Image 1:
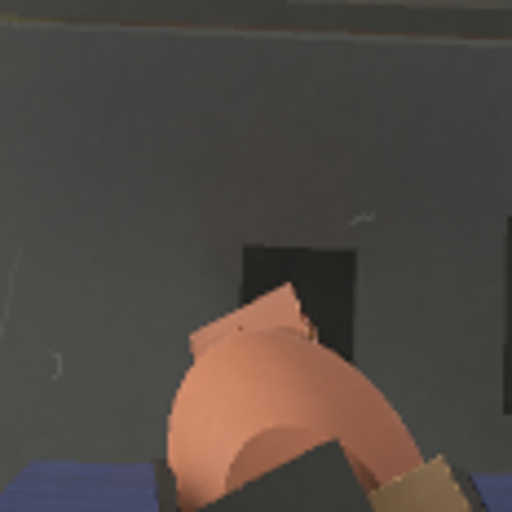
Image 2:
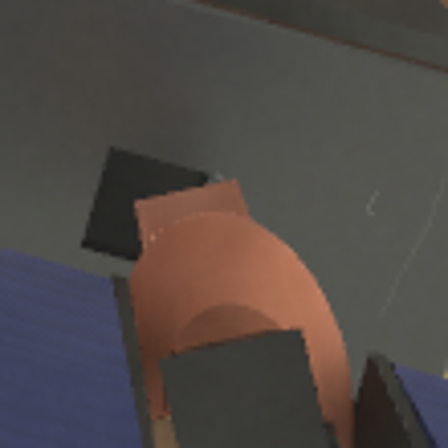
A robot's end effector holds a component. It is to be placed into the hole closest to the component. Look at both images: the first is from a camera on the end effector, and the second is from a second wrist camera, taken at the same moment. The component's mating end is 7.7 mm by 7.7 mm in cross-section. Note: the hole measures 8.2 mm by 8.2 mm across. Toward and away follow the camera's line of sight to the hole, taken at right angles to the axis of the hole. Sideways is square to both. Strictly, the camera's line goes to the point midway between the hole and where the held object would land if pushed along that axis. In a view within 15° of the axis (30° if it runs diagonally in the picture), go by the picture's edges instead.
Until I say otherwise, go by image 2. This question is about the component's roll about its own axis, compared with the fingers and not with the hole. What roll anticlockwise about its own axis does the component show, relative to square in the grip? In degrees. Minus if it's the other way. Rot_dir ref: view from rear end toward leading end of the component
29
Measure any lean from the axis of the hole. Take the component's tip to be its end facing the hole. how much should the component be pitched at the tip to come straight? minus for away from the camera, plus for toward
+4°
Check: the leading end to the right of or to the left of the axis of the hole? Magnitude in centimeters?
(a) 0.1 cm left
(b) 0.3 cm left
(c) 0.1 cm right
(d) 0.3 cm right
d
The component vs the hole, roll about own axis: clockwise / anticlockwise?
anticlockwise
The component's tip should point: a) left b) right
a
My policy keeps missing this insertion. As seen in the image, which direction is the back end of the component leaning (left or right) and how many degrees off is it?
Left, 3 degrees
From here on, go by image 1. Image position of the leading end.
[265, 357]
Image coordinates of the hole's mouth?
[298, 305]
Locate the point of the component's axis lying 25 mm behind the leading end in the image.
[299, 479]
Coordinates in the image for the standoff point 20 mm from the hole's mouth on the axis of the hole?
[300, 382]
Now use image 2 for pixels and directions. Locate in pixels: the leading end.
[196, 239]
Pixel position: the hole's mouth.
[145, 210]
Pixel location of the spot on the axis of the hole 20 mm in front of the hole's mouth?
[183, 300]
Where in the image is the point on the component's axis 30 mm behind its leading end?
[235, 384]
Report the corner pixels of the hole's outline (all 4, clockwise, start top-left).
[109, 146], [210, 174], [180, 274], [80, 247]
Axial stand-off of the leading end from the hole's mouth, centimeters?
0.9 cm
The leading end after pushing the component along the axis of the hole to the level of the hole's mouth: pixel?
[177, 201]
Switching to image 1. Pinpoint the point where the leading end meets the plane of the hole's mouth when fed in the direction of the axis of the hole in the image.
[266, 322]
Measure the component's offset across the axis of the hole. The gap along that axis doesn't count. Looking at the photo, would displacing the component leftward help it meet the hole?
No
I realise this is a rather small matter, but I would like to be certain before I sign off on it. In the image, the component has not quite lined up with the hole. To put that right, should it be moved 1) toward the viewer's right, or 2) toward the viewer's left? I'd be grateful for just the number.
1
